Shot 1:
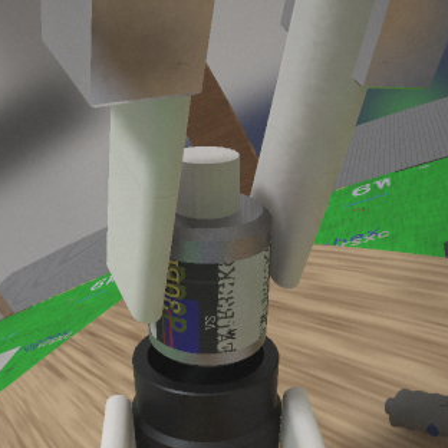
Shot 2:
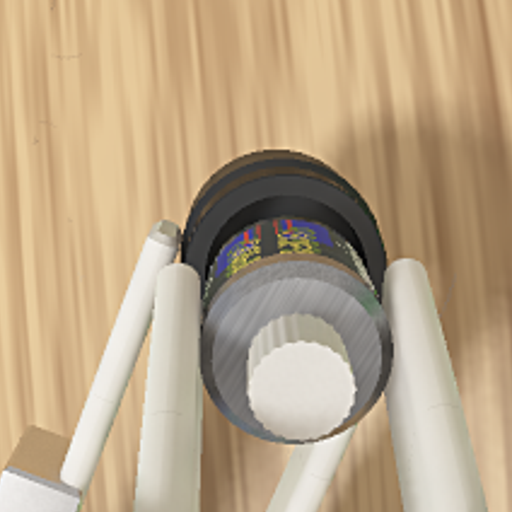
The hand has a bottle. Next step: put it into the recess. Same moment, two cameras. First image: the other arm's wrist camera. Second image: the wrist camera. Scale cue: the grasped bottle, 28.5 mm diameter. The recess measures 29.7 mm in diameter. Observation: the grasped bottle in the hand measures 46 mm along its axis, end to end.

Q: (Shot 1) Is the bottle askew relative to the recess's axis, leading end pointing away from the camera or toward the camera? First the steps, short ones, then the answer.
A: If it were straight, the bottle would be seen about 61° from end-on
It's seen about 57° from end-on
Its back end leans 61 - 57 = 4° toward the camera, so its leading end points away from the camera
Answer: away
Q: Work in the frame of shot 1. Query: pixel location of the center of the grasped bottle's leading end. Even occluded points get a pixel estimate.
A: x=207, y=338
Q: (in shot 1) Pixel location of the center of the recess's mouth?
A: x=205, y=352
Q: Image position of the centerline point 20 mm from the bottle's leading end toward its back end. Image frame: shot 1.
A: x=206, y=264
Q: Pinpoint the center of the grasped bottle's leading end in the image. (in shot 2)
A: x=286, y=293
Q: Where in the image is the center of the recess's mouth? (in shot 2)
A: x=286, y=276
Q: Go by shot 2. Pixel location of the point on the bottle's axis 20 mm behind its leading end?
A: x=292, y=329
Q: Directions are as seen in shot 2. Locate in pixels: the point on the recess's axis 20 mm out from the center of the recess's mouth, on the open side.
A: x=294, y=301
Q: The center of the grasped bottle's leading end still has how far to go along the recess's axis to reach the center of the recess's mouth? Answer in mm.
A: 5.2 mm
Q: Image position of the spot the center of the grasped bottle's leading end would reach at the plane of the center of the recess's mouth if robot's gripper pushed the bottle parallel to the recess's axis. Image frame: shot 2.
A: x=285, y=286
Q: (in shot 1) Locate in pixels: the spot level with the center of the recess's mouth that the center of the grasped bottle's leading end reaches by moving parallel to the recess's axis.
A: x=207, y=356
